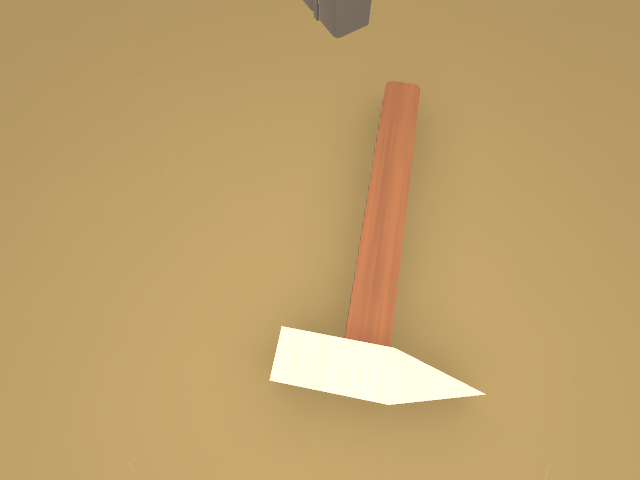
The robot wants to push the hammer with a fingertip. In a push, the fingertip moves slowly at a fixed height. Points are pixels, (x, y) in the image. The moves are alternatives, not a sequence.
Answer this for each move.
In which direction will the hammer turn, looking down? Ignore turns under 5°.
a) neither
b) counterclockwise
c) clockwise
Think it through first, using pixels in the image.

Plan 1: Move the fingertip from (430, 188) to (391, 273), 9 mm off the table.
Center of mass: (359, 349)
Looking along the push, its line passes 1 mm right of the center of mass.
The fingertip meets that side 74° from head-on, so it slides along it, and the force ends up right of the center of mass.
That turns it counterclockwise.
Answer: b

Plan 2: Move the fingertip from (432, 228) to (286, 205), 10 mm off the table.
Center of mass: (359, 349)
Looking along the push, its line passes 70 mm right of the center of mass.
Pushing on the right turns it counterclockwise.
Answer: b

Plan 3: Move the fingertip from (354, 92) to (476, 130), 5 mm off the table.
Center of mass: (359, 349)
Looking along the push, its line passes 152 mm left of the center of mass.
Pushing on the left turns it clockwise.
Answer: c

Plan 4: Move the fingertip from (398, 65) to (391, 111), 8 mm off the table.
Center of mass: (359, 349)
Looking along the push, its line passes 1 mm right of the center of mass.
That leaves almost no lever to turn it.
Answer: a

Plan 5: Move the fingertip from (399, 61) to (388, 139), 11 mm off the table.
Center of mass: (359, 349)
Looking along the push, its line passes 1 mm right of the center of mass.
That leaves almost no lever to turn it.
Answer: a
